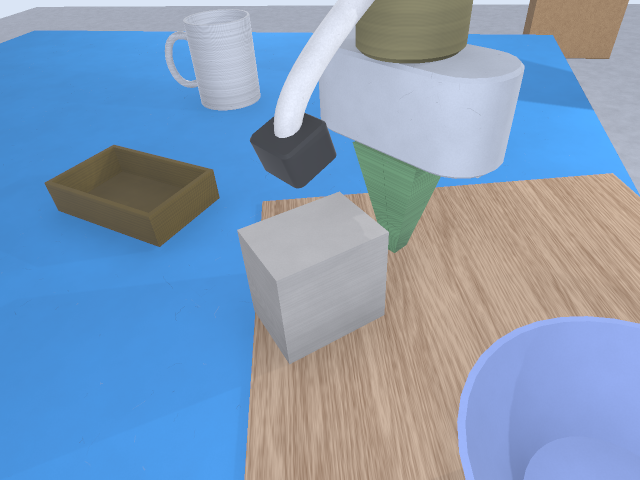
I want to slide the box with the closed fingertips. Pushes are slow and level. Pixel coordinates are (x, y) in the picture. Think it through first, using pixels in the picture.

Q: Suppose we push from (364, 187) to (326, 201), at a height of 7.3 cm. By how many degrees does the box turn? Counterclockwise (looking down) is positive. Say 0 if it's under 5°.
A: Center of mass: (315, 275)
Looking along the push, its line passes 2.8 cm right of the center of mass.
Pushing on the right turns it counterclockwise.
Answer: 13
